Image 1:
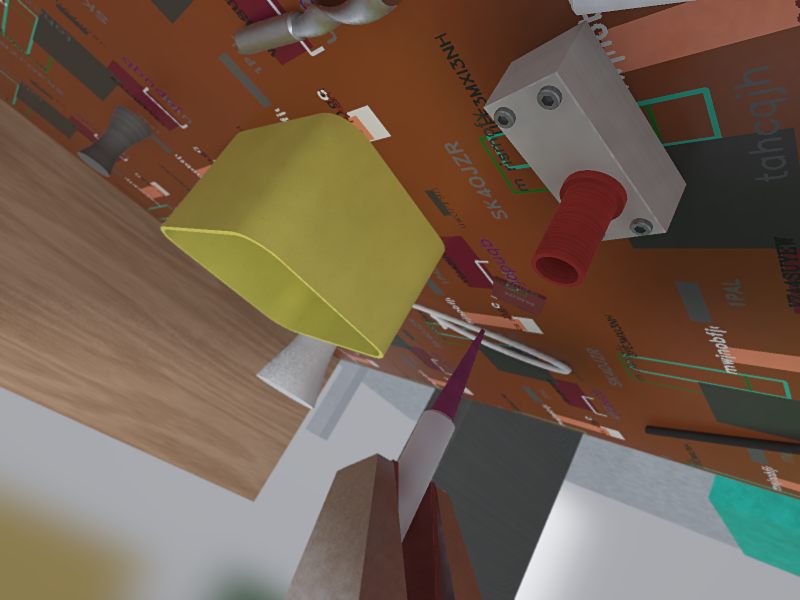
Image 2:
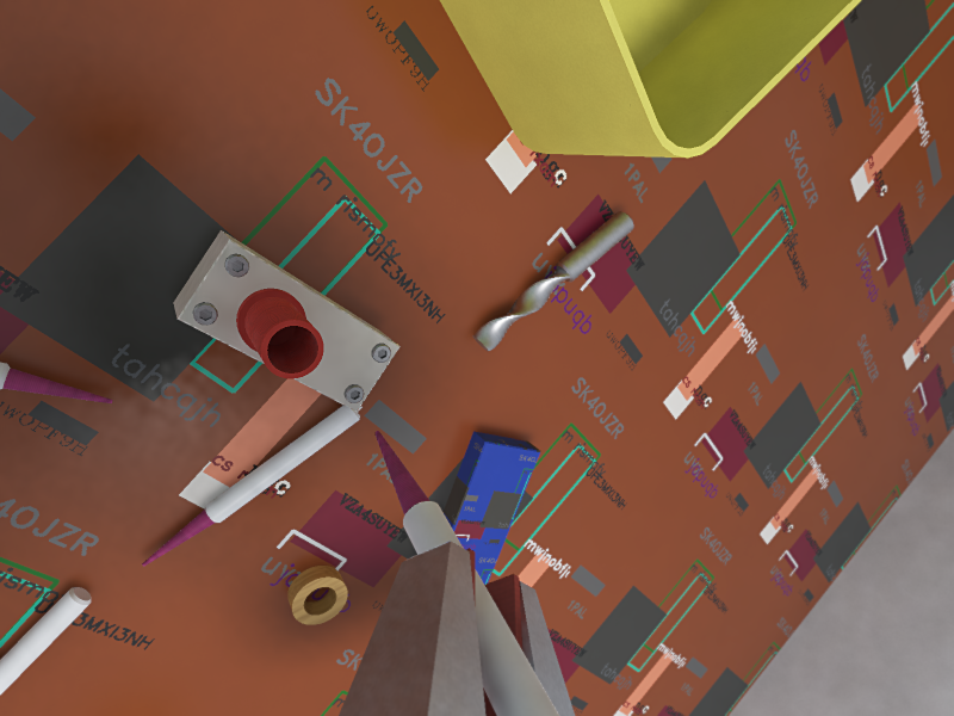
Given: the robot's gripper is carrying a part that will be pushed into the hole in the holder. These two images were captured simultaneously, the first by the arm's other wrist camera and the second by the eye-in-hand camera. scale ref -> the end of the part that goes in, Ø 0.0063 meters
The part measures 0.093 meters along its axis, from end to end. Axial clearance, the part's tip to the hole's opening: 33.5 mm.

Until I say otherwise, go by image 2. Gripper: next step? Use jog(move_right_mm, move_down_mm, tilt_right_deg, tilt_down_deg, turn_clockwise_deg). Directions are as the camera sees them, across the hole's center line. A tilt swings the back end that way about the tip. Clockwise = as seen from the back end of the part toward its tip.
jog(-11.4, -12.8, 1, -13, 0)
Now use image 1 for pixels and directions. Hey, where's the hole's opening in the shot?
[556, 270]
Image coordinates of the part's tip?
[482, 330]
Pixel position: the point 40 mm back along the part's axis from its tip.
[418, 462]
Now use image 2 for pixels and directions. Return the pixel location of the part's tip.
[377, 432]
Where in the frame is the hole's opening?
[293, 349]
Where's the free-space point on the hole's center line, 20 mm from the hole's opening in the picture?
[311, 373]
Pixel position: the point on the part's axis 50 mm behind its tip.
[465, 599]
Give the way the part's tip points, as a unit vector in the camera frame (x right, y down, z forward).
[-0.44, -0.53, 0.73]
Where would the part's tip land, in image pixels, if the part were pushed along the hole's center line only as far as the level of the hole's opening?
[338, 385]
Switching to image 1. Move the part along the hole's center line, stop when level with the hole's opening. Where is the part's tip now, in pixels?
[533, 234]
